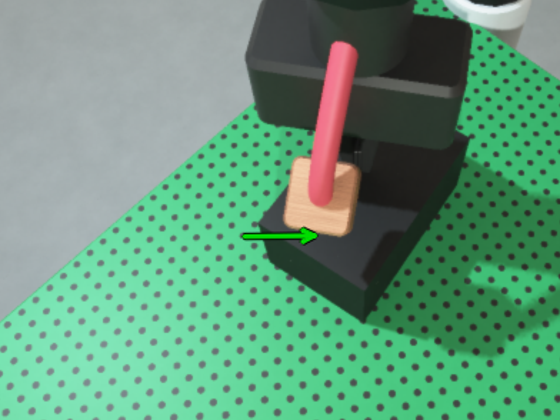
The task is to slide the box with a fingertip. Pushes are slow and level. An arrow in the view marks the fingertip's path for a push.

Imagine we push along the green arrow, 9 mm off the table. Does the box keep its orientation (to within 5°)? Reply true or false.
false
